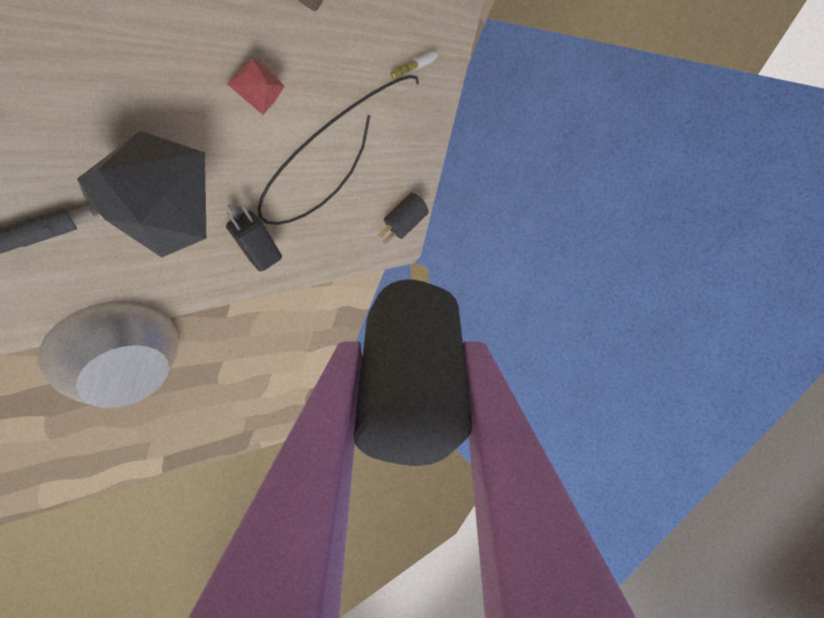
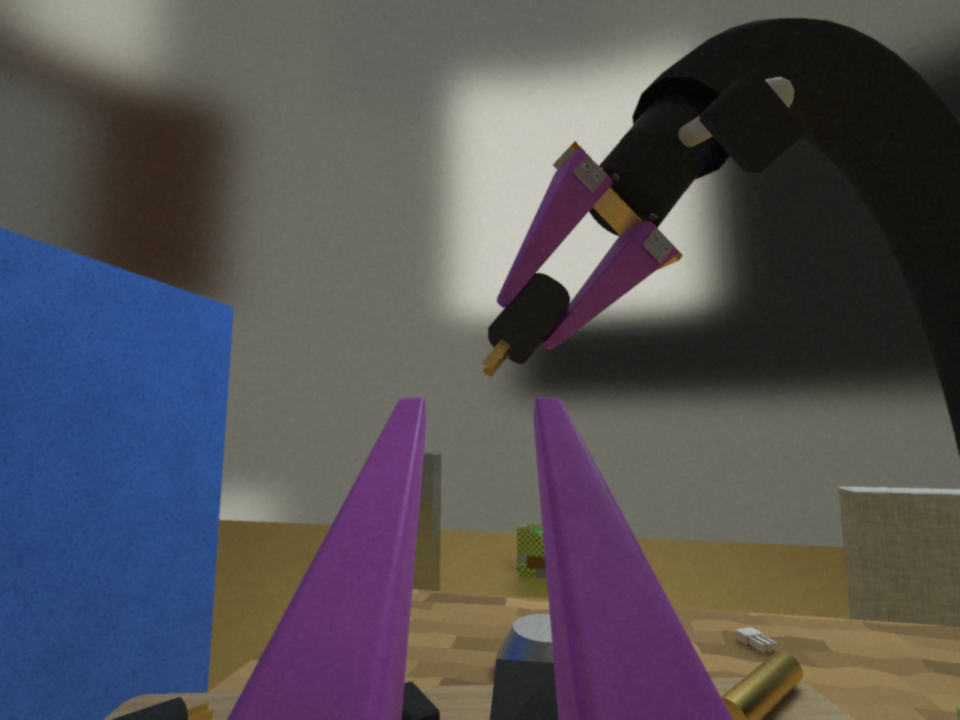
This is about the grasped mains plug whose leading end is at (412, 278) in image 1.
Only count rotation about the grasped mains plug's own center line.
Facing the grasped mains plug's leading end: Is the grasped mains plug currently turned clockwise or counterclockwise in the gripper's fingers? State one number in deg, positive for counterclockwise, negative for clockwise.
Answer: 25

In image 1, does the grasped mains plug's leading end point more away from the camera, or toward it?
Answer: away

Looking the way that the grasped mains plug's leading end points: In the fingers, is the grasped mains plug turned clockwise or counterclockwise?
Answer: clockwise

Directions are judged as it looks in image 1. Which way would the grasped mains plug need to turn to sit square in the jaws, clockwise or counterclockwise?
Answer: counterclockwise

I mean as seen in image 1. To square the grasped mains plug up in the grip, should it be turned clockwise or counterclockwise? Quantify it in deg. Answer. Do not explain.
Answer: 25° counterclockwise
